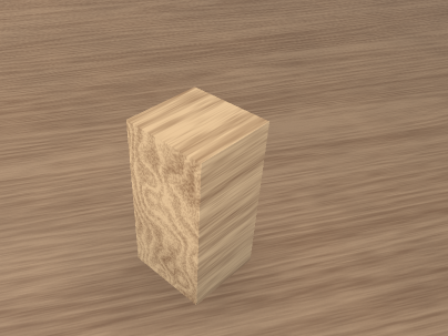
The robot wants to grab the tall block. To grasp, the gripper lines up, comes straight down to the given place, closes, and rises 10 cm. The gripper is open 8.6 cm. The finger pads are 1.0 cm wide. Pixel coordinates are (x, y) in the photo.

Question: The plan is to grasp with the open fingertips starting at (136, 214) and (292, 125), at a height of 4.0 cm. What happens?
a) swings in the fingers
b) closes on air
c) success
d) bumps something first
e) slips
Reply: c
